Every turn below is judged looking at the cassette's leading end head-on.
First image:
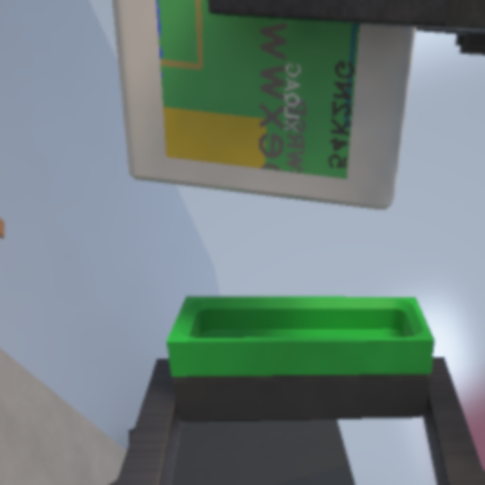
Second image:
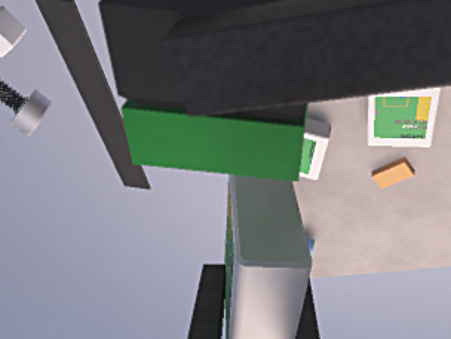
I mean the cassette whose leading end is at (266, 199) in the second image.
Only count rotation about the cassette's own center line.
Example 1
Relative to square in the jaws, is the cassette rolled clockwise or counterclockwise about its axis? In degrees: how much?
counterclockwise, 5°
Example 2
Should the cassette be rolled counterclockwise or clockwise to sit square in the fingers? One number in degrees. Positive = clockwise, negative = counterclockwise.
5
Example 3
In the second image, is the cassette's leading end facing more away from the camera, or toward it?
toward
